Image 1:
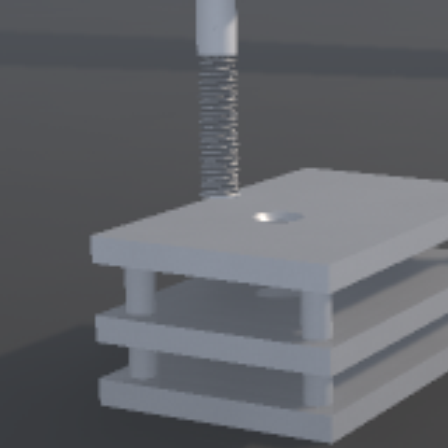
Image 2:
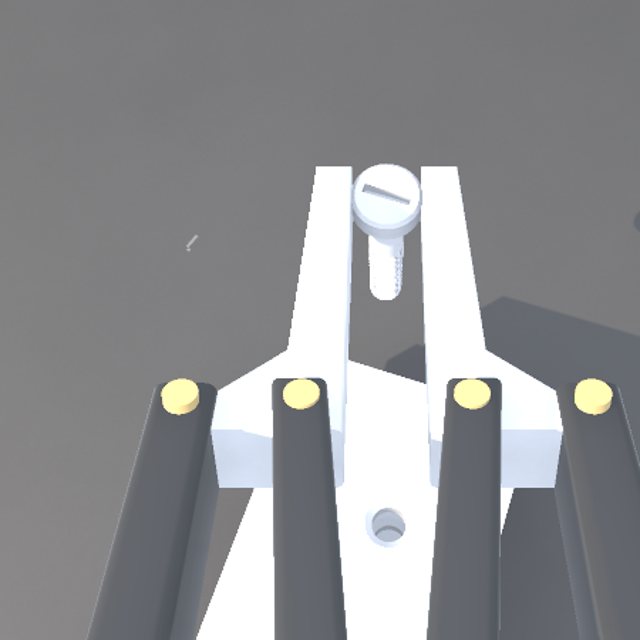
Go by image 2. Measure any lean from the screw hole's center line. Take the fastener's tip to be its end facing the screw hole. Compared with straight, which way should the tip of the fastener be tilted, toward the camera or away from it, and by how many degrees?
Toward the camera, 4.0°
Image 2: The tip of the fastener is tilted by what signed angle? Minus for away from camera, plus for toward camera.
-4.0°
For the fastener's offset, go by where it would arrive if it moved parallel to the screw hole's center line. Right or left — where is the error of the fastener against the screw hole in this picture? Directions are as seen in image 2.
Left
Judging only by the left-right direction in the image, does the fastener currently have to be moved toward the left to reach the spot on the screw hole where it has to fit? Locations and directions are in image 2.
No
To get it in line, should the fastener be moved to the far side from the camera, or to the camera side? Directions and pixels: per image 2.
To the camera side, 41.7 mm.
